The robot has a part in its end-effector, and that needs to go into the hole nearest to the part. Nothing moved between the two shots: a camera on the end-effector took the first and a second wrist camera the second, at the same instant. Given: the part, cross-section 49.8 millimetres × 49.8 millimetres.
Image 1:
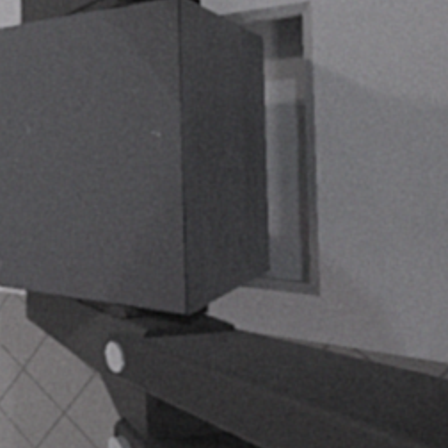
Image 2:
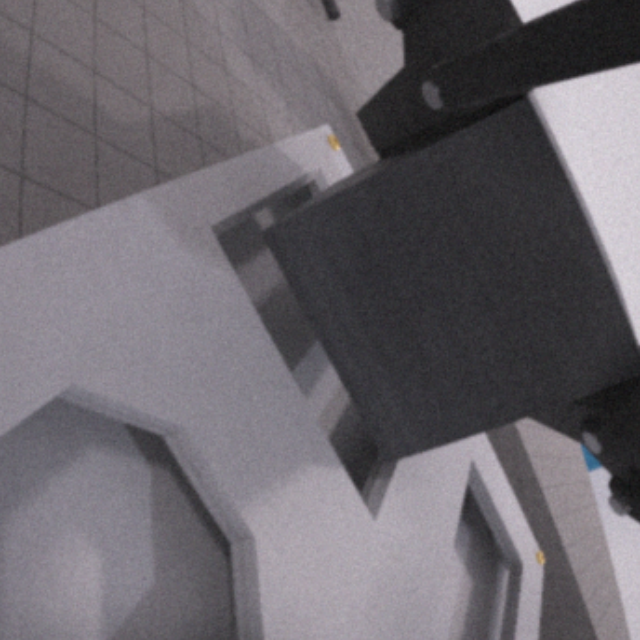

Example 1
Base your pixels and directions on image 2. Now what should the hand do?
It's lined up and straight, so guide it straight in.
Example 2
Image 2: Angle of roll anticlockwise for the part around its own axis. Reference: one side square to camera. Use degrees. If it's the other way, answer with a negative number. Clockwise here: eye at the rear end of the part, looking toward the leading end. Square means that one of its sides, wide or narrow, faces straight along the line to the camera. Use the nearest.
13.1
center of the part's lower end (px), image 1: [149, 154]
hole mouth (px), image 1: [164, 150]
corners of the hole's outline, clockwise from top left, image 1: [55, 47], [300, 11], [308, 285], [59, 258]
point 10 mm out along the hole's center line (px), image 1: [148, 150]
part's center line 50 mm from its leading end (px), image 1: [44, 156]
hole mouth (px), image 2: [344, 319]
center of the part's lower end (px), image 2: [359, 305]
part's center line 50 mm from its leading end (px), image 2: [578, 208]
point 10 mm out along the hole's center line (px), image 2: [385, 302]
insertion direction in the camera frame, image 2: [-0.81, 0.40, 0.42]
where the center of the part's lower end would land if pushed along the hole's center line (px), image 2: [345, 311]
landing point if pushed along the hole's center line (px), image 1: [155, 154]
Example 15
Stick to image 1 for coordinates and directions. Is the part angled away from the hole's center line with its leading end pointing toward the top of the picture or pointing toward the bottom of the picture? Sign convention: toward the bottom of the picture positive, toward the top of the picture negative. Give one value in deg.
0.1
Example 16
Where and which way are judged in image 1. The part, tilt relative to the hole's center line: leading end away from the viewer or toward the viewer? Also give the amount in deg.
away, 0.4°
